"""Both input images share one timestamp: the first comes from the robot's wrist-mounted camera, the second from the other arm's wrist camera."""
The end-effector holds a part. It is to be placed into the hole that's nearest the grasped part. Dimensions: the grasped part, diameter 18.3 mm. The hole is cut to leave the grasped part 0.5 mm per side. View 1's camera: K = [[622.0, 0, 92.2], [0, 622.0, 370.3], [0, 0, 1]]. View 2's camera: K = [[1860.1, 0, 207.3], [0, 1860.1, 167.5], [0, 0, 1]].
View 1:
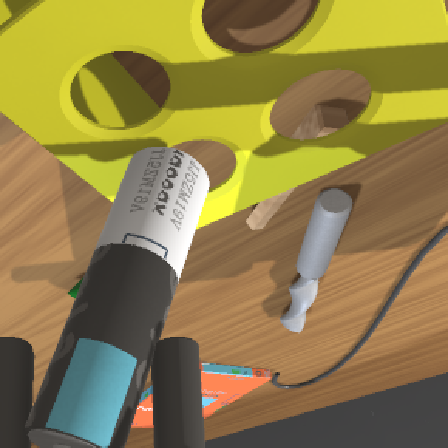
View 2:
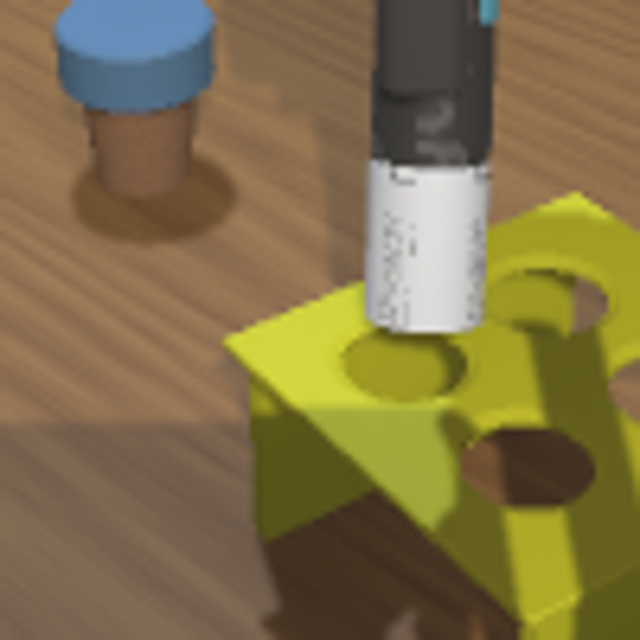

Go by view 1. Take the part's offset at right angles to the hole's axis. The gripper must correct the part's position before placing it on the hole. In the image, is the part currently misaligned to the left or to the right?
To the left

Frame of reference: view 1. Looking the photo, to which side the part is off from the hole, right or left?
Left

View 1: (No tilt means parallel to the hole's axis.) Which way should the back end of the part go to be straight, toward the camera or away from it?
Away from the camera, by 6°.

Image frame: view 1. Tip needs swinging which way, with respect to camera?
Toward the camera.

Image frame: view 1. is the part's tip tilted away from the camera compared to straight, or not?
yes

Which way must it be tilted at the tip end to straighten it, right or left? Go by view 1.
left

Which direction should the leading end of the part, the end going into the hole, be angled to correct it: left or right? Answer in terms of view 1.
left

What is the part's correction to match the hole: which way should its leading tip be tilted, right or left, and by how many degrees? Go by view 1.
Left, 20 degrees

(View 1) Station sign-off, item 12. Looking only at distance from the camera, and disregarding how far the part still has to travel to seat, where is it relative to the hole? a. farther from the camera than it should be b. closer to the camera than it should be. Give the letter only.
b

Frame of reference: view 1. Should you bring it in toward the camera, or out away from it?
Out away from it

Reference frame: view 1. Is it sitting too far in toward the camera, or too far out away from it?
Too far in toward the camera
